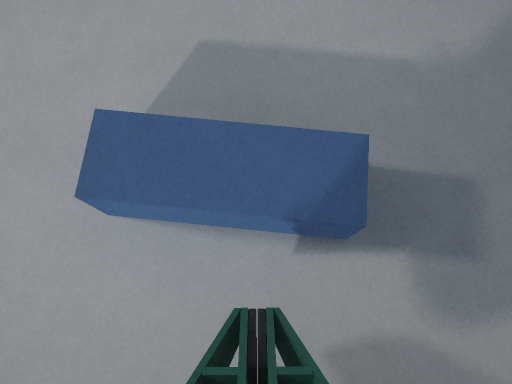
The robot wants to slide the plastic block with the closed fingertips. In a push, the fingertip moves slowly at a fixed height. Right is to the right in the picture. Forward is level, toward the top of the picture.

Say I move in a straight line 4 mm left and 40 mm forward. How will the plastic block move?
It slides, and turns counterclockwise by about 10° (seen from above).
